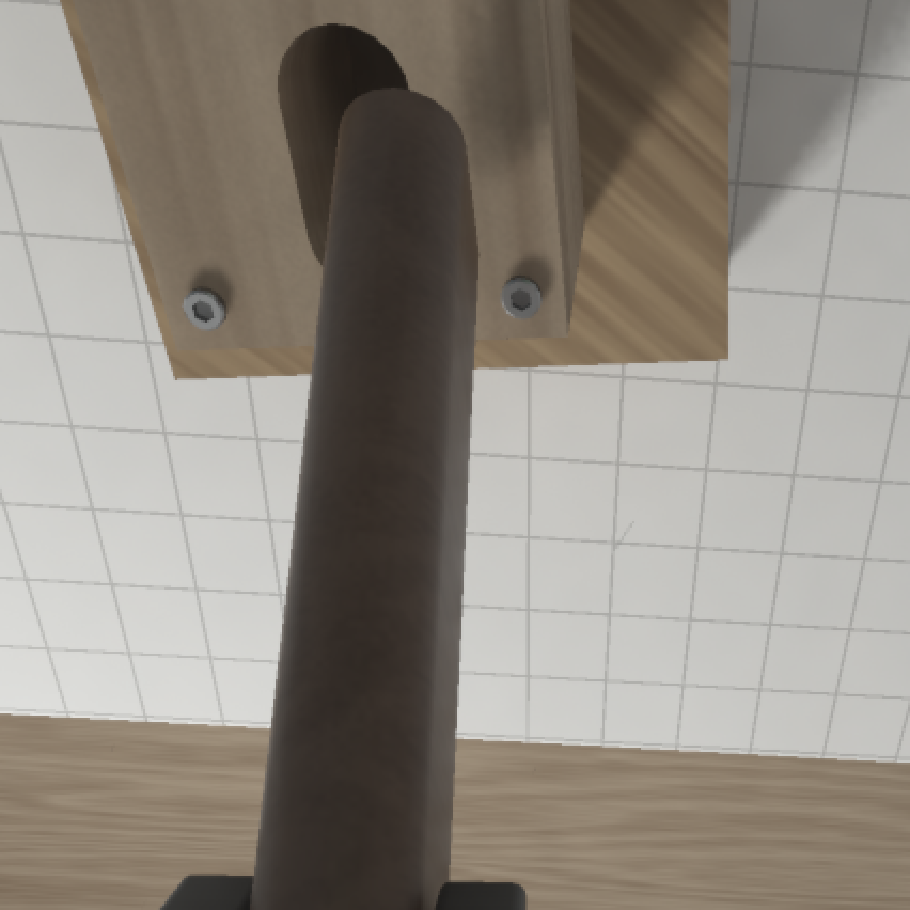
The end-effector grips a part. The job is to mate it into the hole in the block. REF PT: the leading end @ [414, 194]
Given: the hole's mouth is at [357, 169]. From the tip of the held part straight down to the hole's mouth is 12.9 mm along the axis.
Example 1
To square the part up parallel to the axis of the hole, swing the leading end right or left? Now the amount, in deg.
right, 1°
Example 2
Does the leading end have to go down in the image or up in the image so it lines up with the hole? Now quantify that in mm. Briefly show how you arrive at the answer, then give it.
Leading end at [414, 194], hole at [357, 169]
Gap along the axis ≈ 12.9 mm
Pushed straight in, it lands at [430, 166]
Its miss has a component of 2.7 px up in the image
Scale that way ≈ 9.1 px/mm
Offset = 2.7 / 9.1 = 0.3 mm
=> down, 0.3 mm
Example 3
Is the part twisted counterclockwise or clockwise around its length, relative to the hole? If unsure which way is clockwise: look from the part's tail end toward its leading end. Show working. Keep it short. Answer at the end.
Across its leading end, its midline runs from [364, 193] to [463, 195]
Matched to the hole, that would run from [365, 196] to [463, 192]
So it's rolled about 4° clockwise
=> clockwise
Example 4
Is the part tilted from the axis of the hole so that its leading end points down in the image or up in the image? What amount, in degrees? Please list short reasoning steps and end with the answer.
Leading end at [414, 194]
50 mm back along its center line: [384, 574]
If it were straight, that would be at [318, 358]
The difference has a component of 246.6 px down in the image
At about 10.66 px/mm, that's 246.6 / 10.66 = 23.1 mm
Its tail end leans asin(23.1 / 50) = 28° that way, so its leading end points up in the image
=> up, 28°
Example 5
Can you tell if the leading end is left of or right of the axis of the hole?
right
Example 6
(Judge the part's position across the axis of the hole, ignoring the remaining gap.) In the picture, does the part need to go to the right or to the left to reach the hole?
It needs to go to the left.
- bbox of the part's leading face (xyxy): [352, 91, 469, 280]
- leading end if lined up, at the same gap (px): [336, 197]
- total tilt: 28°
